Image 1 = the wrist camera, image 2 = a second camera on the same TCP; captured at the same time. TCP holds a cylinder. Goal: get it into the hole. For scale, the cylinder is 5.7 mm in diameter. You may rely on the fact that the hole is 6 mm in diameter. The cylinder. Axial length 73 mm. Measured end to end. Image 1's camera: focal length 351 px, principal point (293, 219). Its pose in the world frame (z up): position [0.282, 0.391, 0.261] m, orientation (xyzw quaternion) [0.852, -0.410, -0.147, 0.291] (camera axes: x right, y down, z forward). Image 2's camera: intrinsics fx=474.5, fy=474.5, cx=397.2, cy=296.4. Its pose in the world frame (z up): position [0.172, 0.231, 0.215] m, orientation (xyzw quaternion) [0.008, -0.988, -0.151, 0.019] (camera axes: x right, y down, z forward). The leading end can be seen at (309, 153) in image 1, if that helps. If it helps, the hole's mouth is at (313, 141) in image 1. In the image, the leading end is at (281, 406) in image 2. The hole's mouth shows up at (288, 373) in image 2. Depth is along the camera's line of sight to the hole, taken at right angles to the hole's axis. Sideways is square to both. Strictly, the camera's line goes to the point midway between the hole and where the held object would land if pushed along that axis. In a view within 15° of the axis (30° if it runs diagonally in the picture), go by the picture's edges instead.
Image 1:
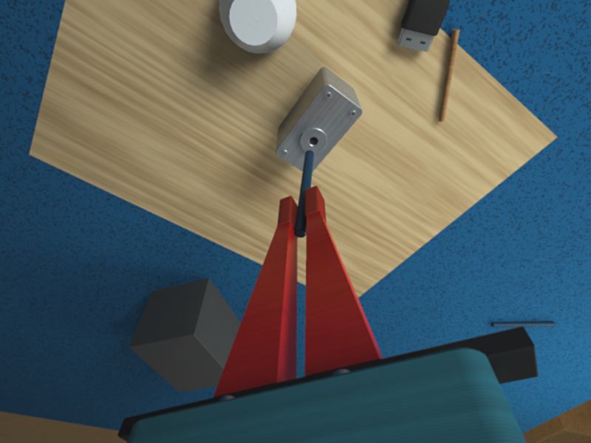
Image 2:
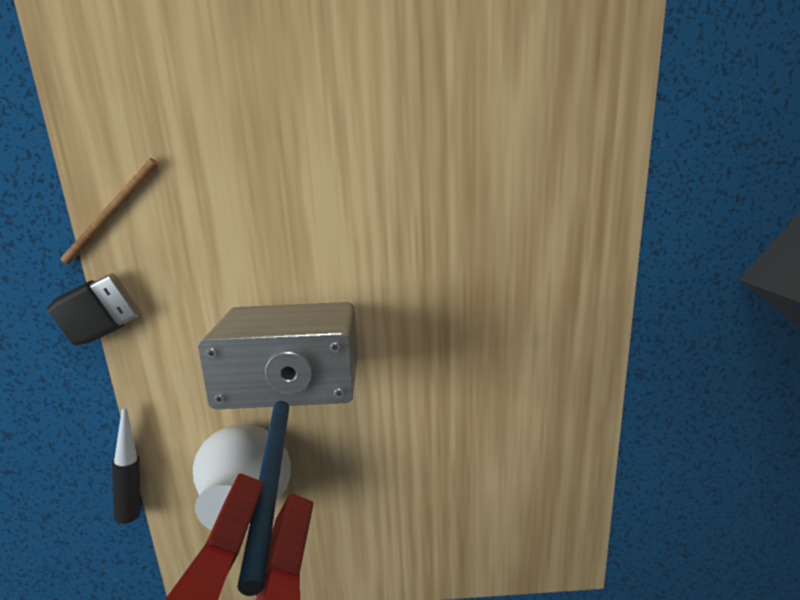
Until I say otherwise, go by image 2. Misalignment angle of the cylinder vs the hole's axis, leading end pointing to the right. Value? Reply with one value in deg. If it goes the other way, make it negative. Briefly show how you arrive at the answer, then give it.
Leading end at (281, 406)
50 mm back along its center line: (263, 510)
If it were straight, that would be at (243, 506)
The difference has a component of 20.4 px to the right
At about 3.87 px/mm, that's 20.4 / 3.87 = 5.3 mm
Its back end leans asin(5.3 / 50) = 6° that way, so its leading end points to the left
Answer: -6
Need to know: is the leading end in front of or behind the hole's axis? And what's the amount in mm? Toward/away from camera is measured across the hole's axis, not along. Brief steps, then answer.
Image 2: leading end at (281, 406), hole at (288, 373)
Image 1: leading end at (309, 153), hole at (313, 141)
Let g be the gap along the axis, d the offset away from image 2's camera, and s the offset to the right in image 2
s ≈ 2.2 mm
In image 2 it looks 11.6 mm out along the axis: 0.48 g + 0.88 d - 0.01 s = 11.6
In image 1 it looks 7.2 mm out along the axis: 0.43 g - 0.82 d + 0.37 s = 7.2
Solving: g = 19.6 mm, d = 2.5 mm
Answer: behind, 2.5 mm
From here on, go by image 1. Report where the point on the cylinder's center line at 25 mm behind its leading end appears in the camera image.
(306, 176)
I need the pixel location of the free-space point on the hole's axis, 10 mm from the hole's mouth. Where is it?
(314, 148)
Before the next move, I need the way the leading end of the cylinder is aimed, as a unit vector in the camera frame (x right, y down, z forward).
[0.10, -0.66, 0.74]
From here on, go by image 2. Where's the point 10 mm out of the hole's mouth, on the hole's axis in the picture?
(283, 385)
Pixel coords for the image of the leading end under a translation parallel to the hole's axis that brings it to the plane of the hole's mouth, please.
(291, 381)
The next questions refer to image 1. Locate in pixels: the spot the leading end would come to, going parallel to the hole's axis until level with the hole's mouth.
(308, 139)
